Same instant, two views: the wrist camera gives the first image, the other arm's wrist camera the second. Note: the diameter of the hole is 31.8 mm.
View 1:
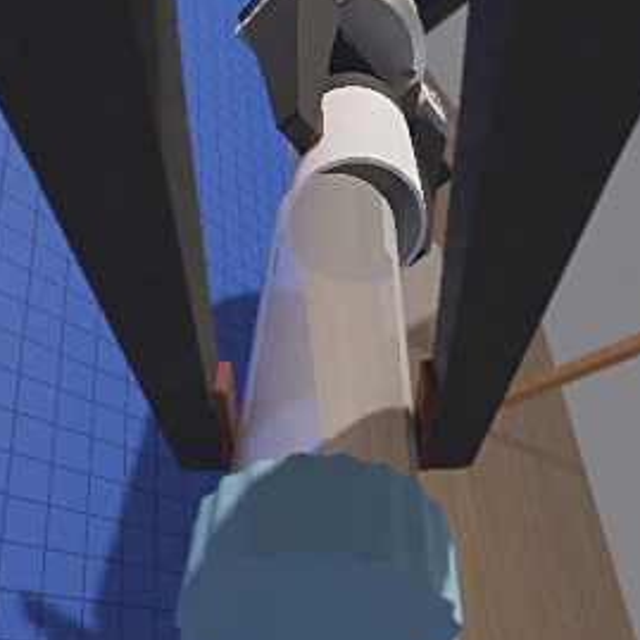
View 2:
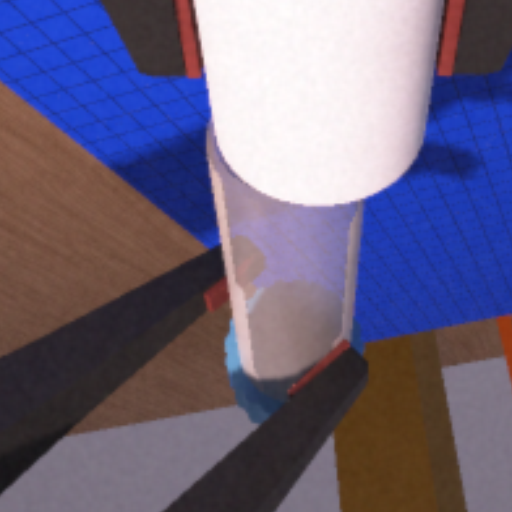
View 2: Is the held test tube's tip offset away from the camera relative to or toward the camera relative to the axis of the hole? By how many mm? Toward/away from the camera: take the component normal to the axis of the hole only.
away, 2.5 mm
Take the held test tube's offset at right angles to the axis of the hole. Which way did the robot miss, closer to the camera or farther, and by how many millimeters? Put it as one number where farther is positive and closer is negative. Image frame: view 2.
+2.5 mm
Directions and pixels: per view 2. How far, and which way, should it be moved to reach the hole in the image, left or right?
5.4 mm right
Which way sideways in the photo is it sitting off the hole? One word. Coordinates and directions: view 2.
left
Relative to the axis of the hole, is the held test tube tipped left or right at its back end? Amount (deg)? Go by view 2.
left, 1°
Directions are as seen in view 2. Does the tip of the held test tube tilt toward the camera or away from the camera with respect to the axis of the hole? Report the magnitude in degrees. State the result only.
toward, 1°
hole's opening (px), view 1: (355, 226)
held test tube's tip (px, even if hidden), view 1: (333, 231)
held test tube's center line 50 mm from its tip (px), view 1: (328, 365)
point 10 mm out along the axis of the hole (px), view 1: (357, 247)
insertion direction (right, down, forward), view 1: [0.00, -0.69, 0.72]
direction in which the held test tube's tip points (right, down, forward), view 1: [0.03, -0.69, 0.72]
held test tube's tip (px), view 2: (288, 130)
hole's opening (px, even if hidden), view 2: (319, 115)
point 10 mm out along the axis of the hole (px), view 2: (320, 152)
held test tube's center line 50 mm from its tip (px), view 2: (292, 270)
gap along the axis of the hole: 6.8 mm
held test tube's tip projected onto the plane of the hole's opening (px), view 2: (286, 104)
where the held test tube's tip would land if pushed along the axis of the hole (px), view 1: (333, 217)
